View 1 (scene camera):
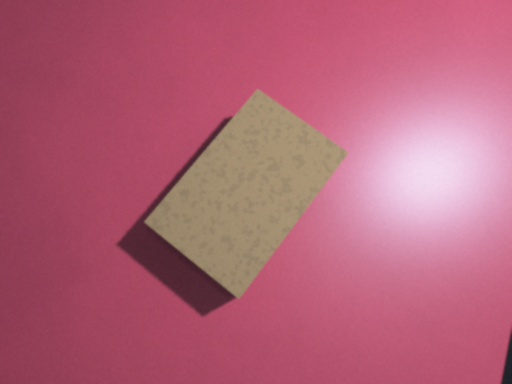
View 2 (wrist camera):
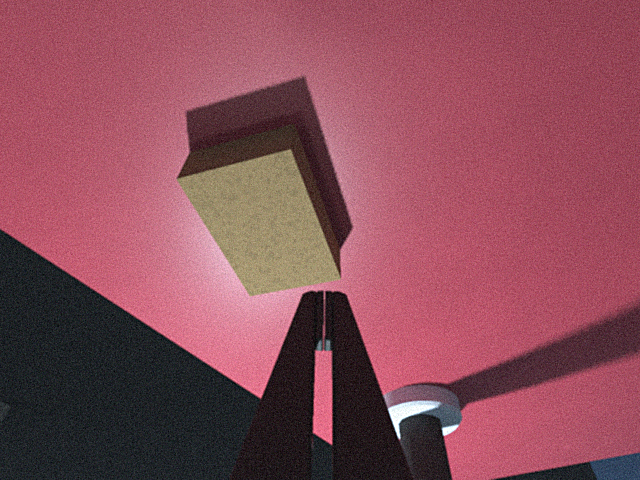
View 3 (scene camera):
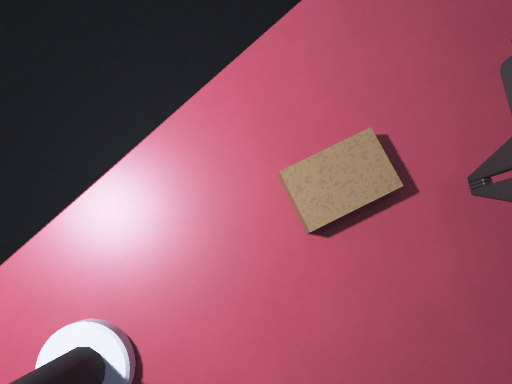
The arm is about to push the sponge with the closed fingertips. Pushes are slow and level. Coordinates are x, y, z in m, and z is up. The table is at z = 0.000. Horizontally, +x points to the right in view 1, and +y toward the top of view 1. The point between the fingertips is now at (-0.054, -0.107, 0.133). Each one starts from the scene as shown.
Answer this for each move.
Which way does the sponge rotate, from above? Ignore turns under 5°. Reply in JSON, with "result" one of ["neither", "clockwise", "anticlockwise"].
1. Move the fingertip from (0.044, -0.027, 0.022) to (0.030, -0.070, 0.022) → {"result": "neither"}
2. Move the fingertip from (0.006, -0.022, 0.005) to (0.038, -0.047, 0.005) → {"result": "clockwise"}
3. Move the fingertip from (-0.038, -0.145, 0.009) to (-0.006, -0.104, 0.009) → {"result": "clockwise"}
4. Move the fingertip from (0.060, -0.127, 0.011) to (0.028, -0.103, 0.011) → {"result": "neither"}
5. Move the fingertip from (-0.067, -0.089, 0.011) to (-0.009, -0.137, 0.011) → {"result": "anticlockwise"}
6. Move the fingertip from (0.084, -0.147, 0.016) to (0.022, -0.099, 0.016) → {"result": "neither"}
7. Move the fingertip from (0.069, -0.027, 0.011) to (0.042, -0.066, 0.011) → {"result": "neither"}
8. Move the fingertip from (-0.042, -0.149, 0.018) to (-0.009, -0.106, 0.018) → {"result": "clockwise"}
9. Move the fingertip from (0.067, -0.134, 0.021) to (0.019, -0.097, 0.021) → {"result": "neither"}
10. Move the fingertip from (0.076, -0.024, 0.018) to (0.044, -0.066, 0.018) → {"result": "neither"}
